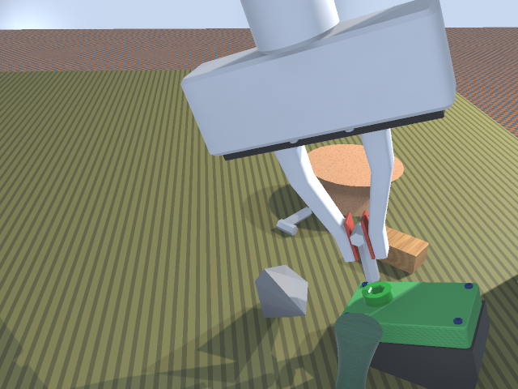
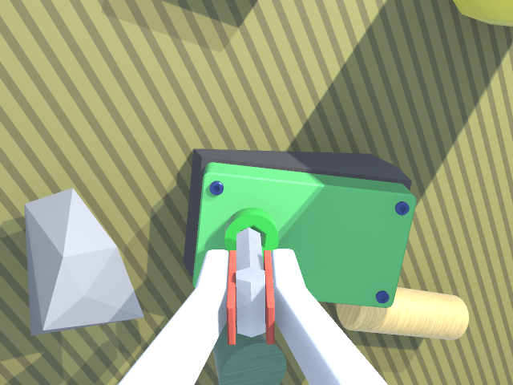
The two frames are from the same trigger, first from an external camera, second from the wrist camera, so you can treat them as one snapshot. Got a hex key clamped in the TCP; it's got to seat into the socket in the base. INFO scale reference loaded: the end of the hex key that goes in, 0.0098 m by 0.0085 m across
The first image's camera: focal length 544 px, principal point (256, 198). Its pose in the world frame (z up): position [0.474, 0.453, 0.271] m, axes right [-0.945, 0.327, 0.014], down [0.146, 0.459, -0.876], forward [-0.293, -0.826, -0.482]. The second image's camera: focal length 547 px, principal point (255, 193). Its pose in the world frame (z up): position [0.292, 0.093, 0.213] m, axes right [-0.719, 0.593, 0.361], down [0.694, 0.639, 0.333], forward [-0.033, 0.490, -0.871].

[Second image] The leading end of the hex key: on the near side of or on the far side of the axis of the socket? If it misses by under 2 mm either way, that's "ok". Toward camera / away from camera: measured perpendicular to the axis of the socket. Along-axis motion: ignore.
Near side
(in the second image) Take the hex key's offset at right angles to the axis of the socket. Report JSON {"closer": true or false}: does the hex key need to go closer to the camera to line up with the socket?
{"closer": false}
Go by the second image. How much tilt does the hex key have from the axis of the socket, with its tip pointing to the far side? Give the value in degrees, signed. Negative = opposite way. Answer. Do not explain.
0.0
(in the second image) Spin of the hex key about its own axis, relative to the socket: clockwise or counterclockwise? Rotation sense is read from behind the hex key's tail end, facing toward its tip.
Counterclockwise
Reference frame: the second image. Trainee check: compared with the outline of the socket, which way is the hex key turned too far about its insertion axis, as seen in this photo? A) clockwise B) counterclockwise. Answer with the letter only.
B
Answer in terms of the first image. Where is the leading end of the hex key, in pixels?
(373, 279)
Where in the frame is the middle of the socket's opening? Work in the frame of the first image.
(376, 289)
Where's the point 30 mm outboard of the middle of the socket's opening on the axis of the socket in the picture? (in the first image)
(366, 250)
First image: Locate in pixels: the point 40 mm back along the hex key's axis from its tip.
(360, 227)
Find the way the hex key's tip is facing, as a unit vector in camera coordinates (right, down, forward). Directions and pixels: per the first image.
[0.28, 0.90, 0.32]
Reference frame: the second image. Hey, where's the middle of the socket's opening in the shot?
(251, 239)
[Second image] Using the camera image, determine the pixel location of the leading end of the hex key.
(248, 239)
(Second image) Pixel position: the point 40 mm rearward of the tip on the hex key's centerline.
(250, 293)
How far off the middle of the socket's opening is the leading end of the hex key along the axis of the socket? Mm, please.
6 mm
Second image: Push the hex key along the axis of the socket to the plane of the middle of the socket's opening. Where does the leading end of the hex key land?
(248, 232)
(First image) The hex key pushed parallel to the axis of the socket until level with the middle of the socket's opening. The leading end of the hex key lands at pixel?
(375, 287)
